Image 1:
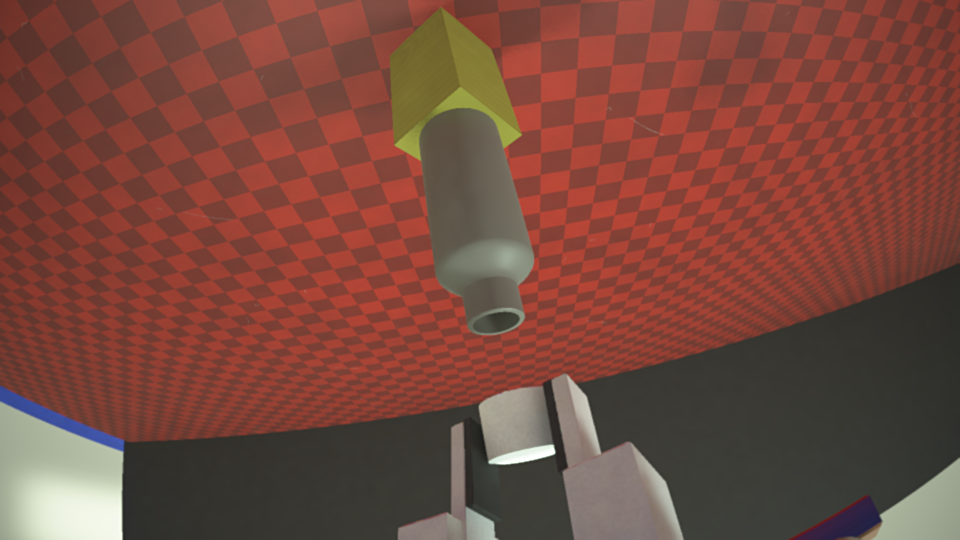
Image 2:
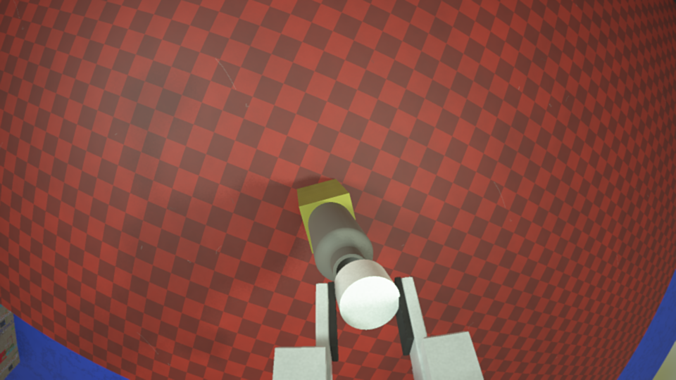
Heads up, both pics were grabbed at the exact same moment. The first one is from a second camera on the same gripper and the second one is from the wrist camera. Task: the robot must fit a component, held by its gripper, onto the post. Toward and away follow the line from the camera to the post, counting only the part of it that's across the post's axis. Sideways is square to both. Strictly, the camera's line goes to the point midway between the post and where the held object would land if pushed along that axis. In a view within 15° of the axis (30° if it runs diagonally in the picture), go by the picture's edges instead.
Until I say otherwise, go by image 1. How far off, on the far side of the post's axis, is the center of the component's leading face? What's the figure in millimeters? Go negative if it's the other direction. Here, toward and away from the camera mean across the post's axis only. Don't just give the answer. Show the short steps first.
Image 1: leading end at (517, 399), post at (496, 323)
Image 2: leading end at (361, 284), post at (351, 270)
Let g be the gap along the axis, d the offset away from image 1's camera, and s the offset to the right in image 1
s ≈ 1.5 mm
In image 1 it looks 20.5 mm out along the axis: 0.91 g + 0.42 d = 20.5
In image 2 it looks 6.1 mm out along the axis: 0.45 g - 0.65 d - 0.61 s = 6.1
Solving: g = 20.8 mm, d = 3.6 mm
So: 3.6
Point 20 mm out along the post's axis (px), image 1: (510, 393)
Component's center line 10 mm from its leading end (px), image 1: (525, 436)
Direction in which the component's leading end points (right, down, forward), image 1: [-0.17, -0.84, 0.52]
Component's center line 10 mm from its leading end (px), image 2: (367, 297)
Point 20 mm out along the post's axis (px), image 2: (360, 292)
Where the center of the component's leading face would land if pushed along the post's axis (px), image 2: (350, 262)
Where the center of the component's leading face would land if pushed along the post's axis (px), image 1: (502, 327)
